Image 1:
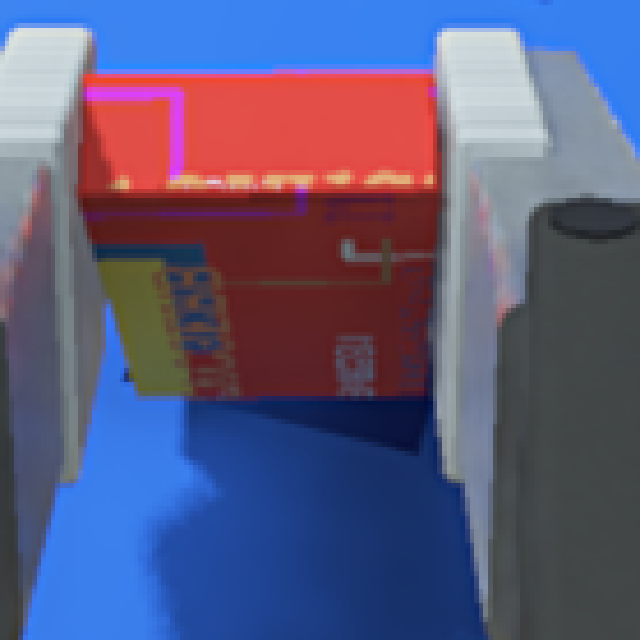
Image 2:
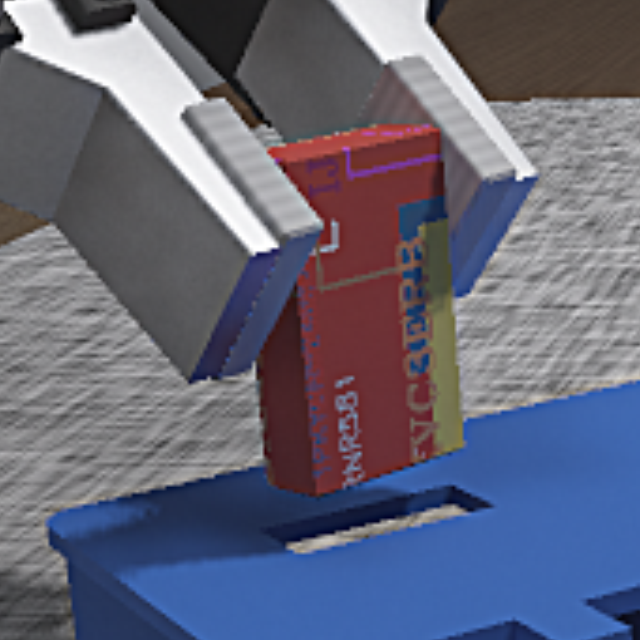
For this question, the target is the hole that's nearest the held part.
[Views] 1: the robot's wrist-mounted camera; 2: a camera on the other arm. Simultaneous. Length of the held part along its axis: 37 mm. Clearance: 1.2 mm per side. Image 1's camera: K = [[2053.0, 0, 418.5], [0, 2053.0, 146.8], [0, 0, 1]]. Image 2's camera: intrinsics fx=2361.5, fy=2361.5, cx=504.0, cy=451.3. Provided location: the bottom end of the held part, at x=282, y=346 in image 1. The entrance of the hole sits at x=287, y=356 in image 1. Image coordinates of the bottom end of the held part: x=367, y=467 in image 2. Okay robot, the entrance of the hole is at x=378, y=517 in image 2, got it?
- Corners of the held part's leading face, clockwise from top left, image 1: x=141, y=298, x=422, y=294, x=425, y=396, x=137, y=400
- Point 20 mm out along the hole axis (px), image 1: x=280, y=257
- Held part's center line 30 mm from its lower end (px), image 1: x=264, y=180
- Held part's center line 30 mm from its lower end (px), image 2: x=345, y=206
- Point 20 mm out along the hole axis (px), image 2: x=362, y=347
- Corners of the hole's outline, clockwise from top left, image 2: x=259, y=529, x=451, y=484, x=496, y=506, x=299, y=554
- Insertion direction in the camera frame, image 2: [0.07, 0.95, 0.29]
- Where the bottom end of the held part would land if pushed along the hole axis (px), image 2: x=372, y=515
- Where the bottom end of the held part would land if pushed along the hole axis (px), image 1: x=284, y=372
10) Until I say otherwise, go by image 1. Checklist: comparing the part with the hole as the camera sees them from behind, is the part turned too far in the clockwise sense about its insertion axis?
No
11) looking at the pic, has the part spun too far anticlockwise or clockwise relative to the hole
anticlockwise
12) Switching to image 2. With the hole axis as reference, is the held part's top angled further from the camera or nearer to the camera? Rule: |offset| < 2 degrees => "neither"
neither
